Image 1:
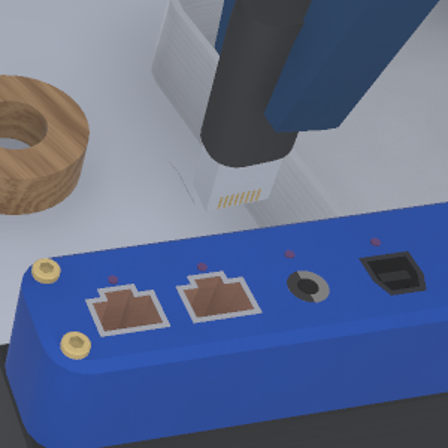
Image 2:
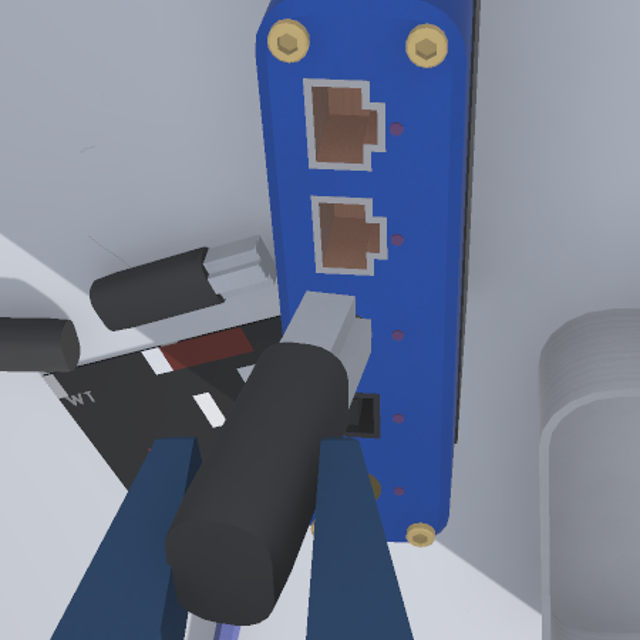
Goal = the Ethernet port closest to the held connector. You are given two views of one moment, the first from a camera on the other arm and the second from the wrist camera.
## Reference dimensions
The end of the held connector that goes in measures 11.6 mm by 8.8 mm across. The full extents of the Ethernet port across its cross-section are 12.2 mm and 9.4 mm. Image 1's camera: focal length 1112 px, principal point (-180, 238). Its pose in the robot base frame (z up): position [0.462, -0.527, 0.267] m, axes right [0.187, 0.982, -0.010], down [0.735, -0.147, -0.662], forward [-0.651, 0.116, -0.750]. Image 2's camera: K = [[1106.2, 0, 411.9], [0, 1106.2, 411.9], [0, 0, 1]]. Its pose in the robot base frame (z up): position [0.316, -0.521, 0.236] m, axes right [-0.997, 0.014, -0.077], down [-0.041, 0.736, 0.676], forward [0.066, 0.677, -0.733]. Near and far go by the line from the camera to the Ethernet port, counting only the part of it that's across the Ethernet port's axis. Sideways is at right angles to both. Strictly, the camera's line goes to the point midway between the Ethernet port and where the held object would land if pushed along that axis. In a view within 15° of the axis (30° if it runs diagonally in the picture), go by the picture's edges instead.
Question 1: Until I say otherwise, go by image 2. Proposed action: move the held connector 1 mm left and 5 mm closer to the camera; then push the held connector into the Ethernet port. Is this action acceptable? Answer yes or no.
No. That move goes the wrong way. Tilt the held connector's back end 7 deg right and 6 deg farther from the camera, pivoting on its leading end. Move the held connector 1 mm left and 5 mm farther from the camera. Then push it straight in.

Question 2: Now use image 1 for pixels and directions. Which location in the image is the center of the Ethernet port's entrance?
(218, 299)

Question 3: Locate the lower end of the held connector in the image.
(229, 192)

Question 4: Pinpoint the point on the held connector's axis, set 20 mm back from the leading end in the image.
(251, 121)

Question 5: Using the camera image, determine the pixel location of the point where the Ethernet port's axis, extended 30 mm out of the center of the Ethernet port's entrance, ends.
(260, 197)

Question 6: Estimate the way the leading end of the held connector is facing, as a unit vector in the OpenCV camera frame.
[0.12, 0.56, 0.82]

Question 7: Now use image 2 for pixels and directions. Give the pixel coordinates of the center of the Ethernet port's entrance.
(343, 236)

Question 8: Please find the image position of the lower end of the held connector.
(332, 330)

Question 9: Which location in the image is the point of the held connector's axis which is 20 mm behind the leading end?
(293, 414)

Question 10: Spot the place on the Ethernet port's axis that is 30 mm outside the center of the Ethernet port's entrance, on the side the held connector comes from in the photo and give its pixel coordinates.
(316, 357)

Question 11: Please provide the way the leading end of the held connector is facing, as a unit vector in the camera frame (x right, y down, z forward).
[0.18, -0.57, 0.80]

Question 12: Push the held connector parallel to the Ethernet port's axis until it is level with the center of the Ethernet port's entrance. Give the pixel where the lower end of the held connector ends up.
(357, 210)

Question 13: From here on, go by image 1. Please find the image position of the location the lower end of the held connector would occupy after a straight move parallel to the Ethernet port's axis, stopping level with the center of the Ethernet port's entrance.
(190, 294)
